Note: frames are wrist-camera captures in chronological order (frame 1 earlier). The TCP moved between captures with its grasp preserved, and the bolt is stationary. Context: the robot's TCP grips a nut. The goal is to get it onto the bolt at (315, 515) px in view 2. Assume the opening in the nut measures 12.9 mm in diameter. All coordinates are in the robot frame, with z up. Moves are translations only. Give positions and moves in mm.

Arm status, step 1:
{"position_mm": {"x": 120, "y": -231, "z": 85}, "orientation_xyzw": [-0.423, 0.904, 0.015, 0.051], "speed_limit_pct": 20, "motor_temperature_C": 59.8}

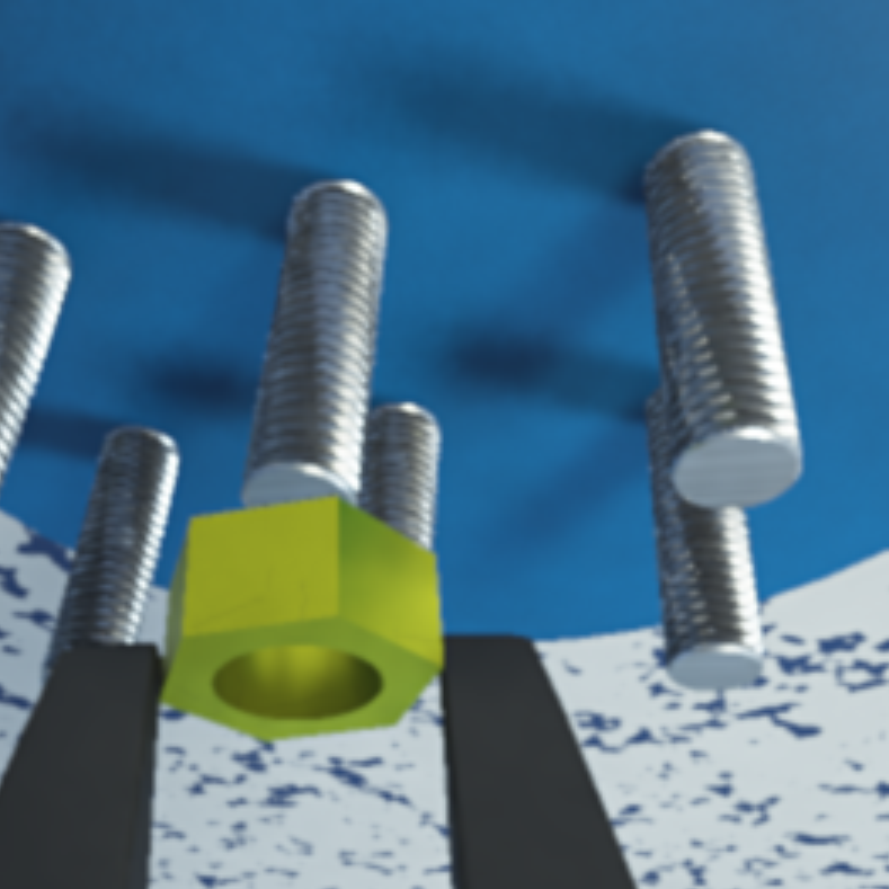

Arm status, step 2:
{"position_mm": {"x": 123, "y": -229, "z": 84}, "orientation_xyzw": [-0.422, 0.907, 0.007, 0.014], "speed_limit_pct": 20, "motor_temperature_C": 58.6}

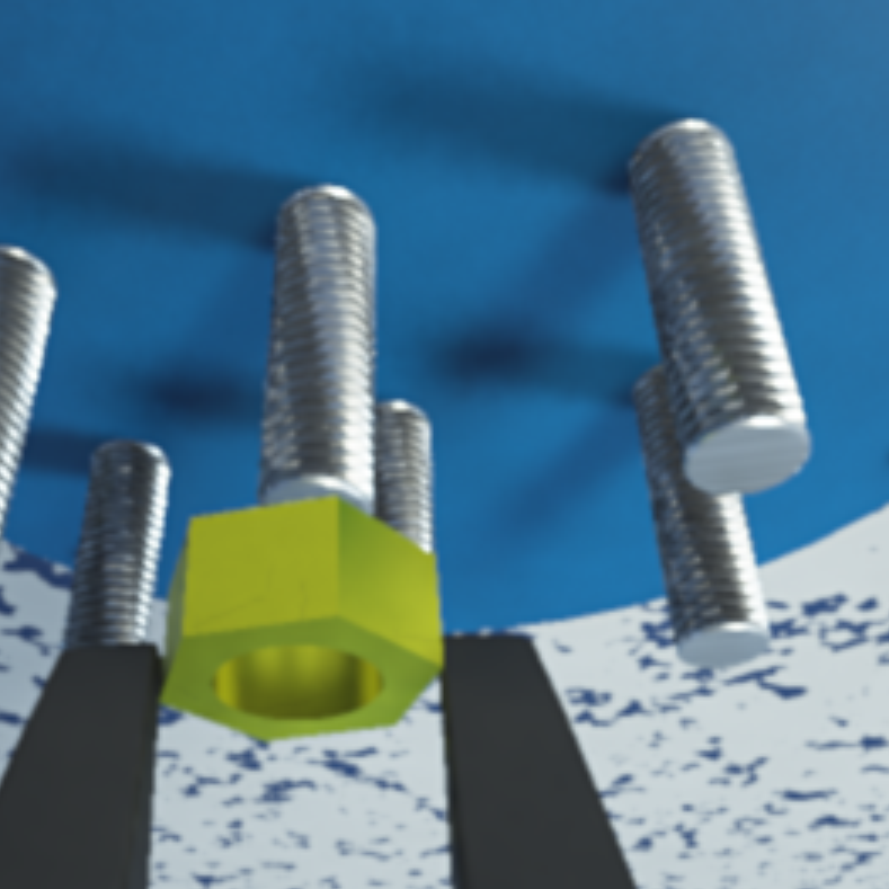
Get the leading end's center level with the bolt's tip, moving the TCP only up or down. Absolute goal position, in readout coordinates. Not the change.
{"x": 123, "y": -229, "z": 68}

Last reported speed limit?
20%

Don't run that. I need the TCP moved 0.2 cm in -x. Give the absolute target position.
{"x": 121, "y": -229, "z": 84}

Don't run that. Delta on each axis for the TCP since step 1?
{"x": 3, "y": 2, "z": -1}
